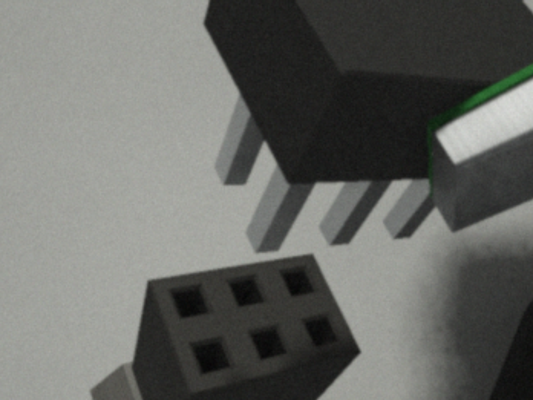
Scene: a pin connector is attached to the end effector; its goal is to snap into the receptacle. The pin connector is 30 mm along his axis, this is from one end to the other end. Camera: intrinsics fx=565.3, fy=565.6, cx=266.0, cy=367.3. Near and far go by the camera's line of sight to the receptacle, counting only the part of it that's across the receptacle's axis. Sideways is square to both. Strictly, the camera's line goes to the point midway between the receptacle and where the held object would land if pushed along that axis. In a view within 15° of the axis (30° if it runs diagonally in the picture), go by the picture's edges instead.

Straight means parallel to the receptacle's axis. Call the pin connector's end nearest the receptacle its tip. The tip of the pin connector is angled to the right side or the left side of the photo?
It is angled to the left side.
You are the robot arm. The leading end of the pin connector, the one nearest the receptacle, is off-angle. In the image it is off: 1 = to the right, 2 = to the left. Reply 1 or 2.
2
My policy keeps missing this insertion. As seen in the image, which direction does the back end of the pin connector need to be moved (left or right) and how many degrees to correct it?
Left, 2 degrees
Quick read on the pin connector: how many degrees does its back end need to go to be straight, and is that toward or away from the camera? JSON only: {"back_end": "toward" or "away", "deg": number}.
{"back_end": "toward", "deg": 4}
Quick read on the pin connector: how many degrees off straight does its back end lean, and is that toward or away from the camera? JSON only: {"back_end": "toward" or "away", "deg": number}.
{"back_end": "away", "deg": 4}
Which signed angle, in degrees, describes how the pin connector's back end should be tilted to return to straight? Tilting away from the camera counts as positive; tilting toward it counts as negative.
-4°
